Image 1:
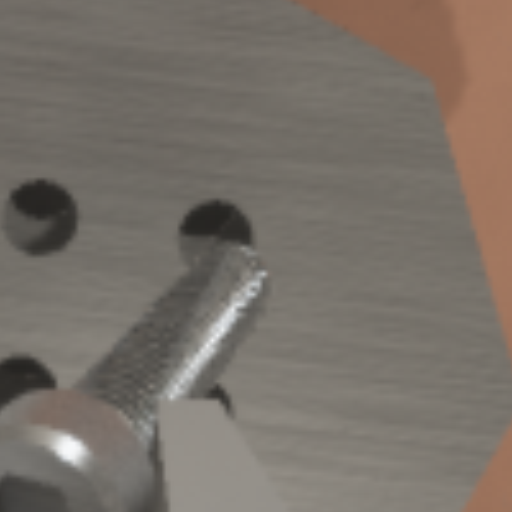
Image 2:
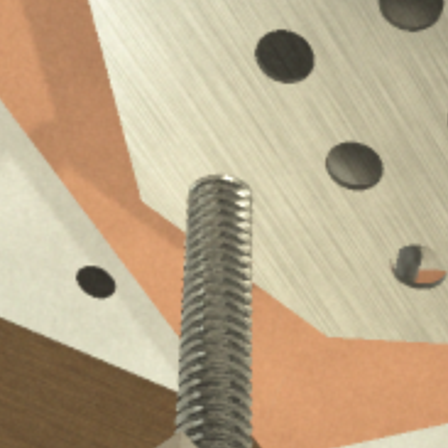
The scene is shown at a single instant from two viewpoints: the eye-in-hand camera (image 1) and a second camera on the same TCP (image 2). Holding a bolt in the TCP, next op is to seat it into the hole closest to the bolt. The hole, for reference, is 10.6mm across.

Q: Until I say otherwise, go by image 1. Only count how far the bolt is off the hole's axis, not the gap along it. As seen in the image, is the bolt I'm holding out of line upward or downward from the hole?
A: upward
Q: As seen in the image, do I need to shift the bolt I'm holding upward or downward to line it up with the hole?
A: downward
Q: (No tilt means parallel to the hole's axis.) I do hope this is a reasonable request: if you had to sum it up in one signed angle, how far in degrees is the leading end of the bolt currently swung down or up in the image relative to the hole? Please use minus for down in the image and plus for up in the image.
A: +2°
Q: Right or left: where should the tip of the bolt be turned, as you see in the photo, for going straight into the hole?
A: left
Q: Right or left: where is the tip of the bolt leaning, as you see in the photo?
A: right
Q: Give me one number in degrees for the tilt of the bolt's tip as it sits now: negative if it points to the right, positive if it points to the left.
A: -20°
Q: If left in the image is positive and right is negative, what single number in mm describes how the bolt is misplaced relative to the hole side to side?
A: +1.8 mm
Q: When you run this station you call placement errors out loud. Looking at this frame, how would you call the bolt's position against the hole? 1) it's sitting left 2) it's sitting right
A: 1
